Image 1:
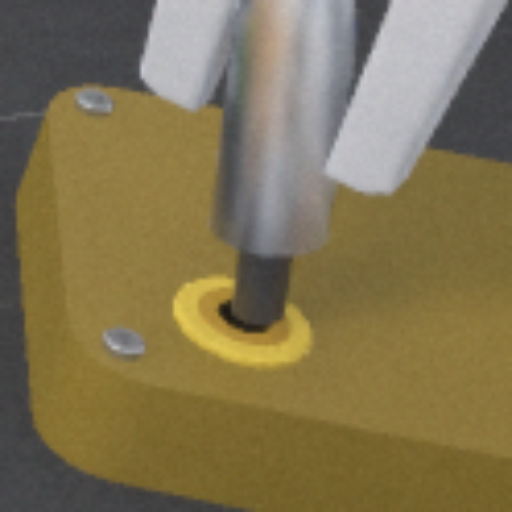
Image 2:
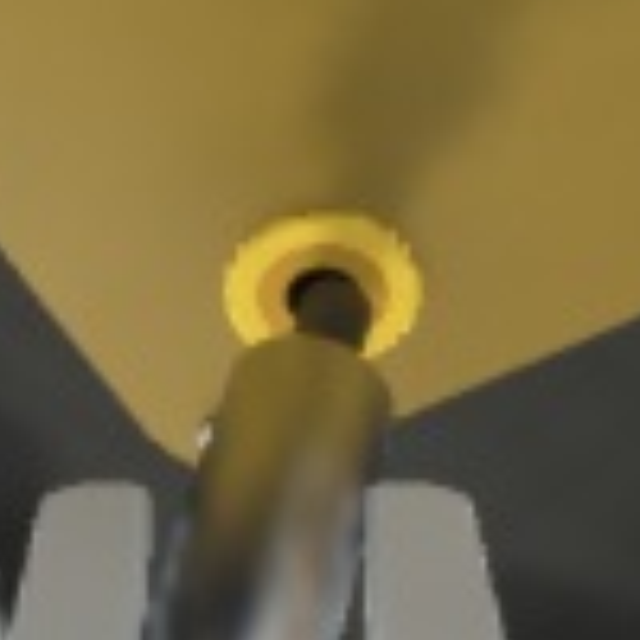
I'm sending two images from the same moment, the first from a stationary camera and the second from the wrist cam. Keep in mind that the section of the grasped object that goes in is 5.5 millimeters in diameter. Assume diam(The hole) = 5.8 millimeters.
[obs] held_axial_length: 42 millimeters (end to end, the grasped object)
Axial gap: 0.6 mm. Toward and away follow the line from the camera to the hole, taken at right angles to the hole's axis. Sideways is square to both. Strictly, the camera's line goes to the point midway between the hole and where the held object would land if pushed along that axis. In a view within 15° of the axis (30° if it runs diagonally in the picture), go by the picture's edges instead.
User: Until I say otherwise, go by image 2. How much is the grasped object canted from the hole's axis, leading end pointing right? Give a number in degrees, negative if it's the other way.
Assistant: 12.6

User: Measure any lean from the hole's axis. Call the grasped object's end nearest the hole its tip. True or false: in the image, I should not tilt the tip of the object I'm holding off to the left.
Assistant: False

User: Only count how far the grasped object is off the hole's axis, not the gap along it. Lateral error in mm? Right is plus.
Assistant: 1.2 mm

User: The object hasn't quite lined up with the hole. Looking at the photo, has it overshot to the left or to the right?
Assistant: It has overshot to the right.
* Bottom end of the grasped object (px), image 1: (256, 318)
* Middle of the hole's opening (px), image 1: (244, 317)
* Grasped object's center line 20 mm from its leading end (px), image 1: (278, 153)
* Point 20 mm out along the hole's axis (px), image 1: (307, 167)
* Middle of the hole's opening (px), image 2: (322, 296)
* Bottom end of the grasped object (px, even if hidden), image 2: (339, 301)
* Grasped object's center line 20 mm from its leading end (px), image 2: (283, 490)
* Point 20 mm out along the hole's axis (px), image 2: (330, 488)
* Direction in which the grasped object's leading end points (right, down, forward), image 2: [0.22, -0.49, 0.84]
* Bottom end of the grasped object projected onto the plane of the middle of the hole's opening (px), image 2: (338, 296)
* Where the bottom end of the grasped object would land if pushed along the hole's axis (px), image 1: (254, 322)
